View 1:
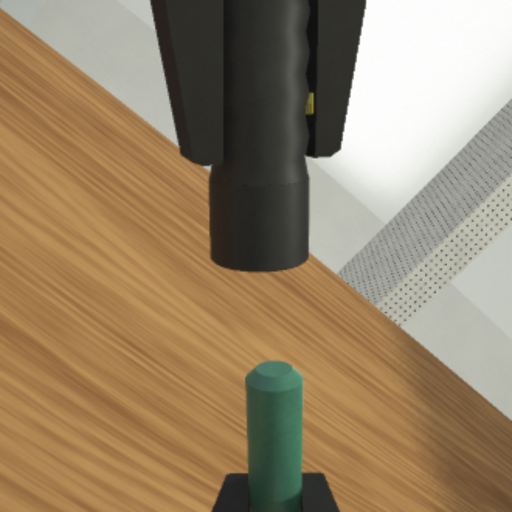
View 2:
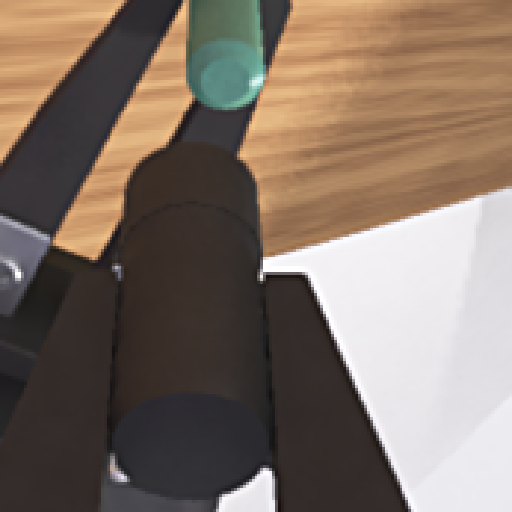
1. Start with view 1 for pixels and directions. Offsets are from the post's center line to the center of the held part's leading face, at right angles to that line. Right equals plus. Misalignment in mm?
-2 mm

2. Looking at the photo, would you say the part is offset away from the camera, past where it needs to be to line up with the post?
No

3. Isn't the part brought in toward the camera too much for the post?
Yes

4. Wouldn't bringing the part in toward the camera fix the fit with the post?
No
